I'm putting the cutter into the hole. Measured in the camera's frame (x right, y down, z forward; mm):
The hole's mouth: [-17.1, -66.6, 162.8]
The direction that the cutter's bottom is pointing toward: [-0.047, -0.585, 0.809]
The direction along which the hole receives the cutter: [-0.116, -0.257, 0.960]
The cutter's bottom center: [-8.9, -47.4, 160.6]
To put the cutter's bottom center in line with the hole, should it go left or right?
left
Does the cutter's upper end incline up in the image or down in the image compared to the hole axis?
down
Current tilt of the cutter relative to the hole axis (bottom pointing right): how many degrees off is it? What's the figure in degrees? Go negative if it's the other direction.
3.5
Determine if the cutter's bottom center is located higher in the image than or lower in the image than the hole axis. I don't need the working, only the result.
lower
